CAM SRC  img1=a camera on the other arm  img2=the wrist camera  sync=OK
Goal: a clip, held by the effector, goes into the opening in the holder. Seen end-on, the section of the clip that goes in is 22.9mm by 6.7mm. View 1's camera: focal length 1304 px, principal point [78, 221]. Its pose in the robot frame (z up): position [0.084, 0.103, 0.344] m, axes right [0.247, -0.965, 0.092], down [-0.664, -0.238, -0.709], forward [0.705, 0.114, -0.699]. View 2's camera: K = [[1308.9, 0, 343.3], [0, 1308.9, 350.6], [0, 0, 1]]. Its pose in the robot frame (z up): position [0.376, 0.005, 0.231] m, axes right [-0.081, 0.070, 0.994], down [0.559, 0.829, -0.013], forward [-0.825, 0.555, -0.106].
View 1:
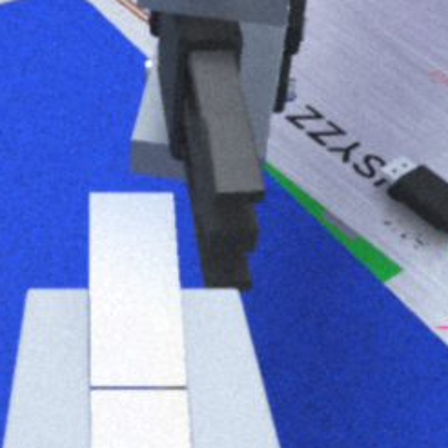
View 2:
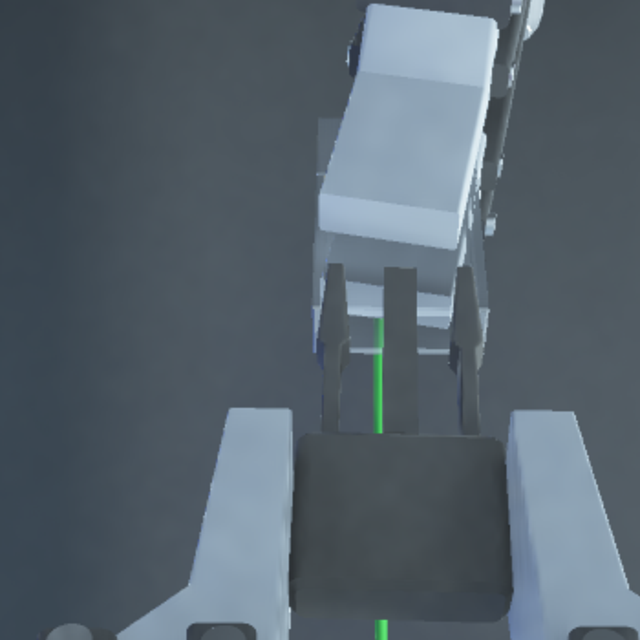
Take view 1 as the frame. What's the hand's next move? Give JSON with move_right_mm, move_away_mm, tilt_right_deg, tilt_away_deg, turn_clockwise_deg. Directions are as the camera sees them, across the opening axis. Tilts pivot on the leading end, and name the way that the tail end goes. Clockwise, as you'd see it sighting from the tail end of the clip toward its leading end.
{"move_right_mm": -14.5, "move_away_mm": -2.1, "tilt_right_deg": 4, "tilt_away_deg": -1, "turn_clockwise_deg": 0}
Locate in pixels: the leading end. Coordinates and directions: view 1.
[234, 243]
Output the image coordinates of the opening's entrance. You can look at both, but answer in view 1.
[128, 258]
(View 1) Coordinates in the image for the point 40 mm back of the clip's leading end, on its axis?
[197, 58]
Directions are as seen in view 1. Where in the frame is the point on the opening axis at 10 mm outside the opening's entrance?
[126, 205]
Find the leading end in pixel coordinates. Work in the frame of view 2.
[399, 280]
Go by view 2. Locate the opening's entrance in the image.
[399, 332]
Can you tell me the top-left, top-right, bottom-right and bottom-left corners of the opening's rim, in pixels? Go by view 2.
[322, 315], [477, 316], [474, 349], [323, 347]
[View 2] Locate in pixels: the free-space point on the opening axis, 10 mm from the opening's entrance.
[400, 382]
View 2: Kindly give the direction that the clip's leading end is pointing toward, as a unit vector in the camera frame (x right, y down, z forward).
[0.03, -0.79, 0.61]
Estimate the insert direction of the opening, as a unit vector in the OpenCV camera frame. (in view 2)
[0.01, -0.75, 0.66]
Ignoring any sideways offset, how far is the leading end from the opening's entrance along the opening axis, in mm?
3.2 mm
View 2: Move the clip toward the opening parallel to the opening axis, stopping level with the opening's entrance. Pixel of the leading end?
[399, 264]
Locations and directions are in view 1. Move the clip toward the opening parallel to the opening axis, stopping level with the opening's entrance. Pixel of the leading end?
[236, 261]
